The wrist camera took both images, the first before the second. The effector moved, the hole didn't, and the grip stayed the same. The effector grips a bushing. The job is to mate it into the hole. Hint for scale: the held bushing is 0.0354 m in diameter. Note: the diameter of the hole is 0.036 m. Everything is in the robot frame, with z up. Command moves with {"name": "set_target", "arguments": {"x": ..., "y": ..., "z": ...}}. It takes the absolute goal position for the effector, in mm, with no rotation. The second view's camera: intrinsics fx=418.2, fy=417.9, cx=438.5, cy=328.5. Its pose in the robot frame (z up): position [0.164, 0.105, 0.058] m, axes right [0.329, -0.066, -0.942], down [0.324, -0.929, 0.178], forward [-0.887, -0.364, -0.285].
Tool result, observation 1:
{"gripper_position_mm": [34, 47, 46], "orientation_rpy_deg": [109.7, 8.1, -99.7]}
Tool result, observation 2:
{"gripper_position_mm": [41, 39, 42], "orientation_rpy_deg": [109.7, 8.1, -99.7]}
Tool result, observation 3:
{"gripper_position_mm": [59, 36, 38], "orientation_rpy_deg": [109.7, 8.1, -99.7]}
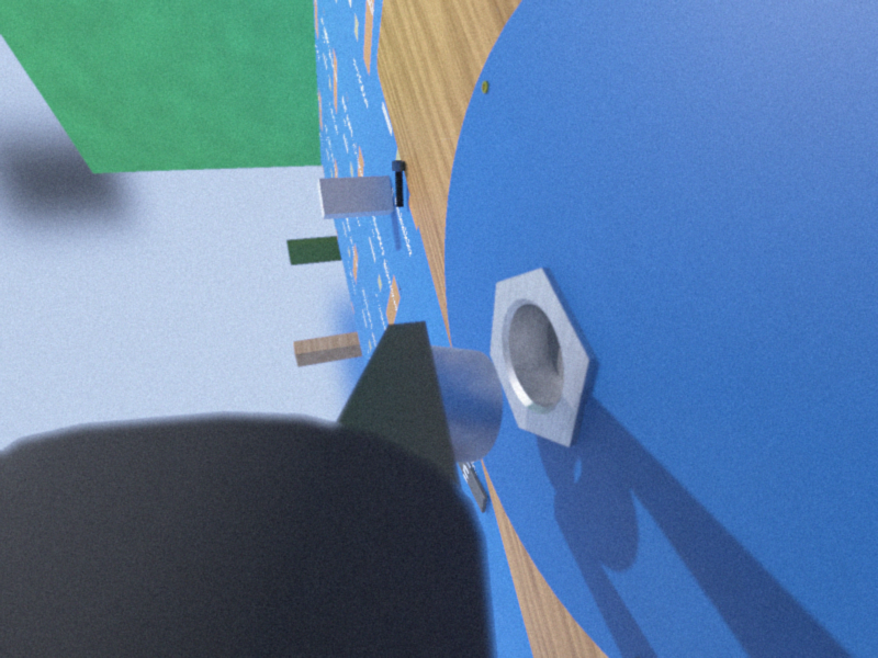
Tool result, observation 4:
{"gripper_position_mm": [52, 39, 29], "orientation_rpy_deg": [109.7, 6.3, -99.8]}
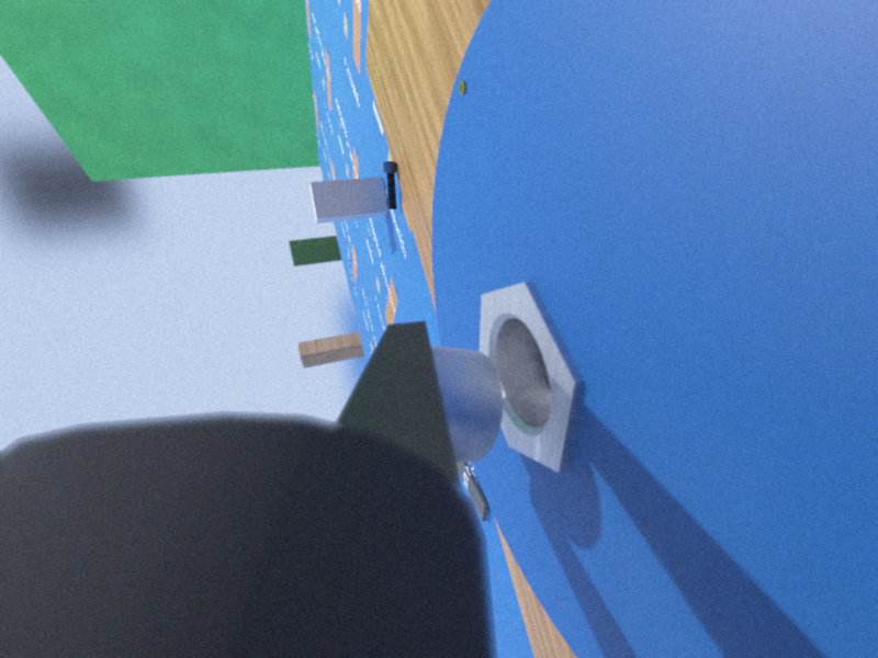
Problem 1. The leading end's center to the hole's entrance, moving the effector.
{"name": "set_target", "arguments": {"x": 54, "y": 47, "z": 13}}
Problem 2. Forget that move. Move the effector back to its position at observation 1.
{"name": "set_target", "arguments": {"x": 34, "y": 47, "z": 46}}
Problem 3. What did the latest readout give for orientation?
[109.7, 6.3, -99.8]
